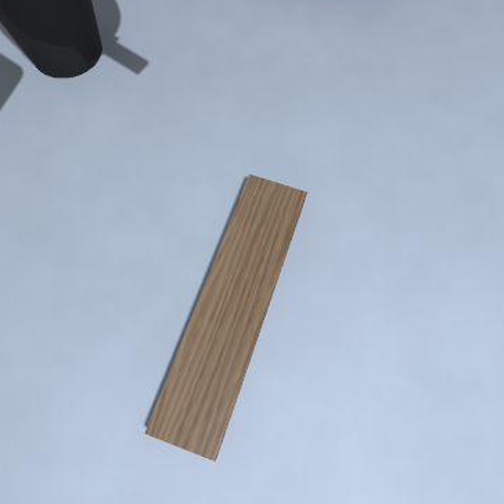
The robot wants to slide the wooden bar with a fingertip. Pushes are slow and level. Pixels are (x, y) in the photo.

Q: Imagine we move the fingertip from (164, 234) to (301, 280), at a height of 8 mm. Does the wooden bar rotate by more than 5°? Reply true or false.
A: true
